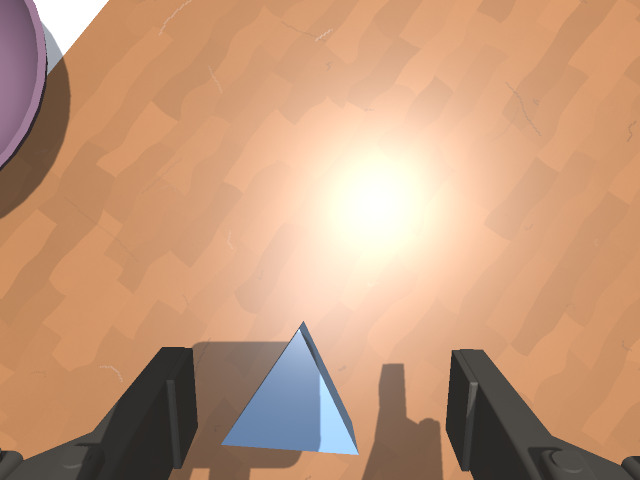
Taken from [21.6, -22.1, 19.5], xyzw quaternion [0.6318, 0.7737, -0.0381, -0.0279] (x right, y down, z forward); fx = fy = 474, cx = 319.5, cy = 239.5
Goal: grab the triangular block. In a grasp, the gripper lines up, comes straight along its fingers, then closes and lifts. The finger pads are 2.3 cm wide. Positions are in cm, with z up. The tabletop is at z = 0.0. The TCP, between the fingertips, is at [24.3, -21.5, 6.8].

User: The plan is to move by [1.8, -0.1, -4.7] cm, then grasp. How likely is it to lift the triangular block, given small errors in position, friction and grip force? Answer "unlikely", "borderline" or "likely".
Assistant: likely

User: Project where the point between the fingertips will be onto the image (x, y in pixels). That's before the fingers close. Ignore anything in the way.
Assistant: [307, 410]

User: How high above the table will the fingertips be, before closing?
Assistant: 2.1 cm

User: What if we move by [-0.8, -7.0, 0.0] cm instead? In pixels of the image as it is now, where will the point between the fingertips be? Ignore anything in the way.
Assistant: [70, 303]

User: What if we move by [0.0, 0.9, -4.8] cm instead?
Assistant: [347, 365]

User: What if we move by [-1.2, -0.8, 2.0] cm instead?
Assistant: [298, 347]

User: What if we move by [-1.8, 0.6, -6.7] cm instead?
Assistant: [344, 311]
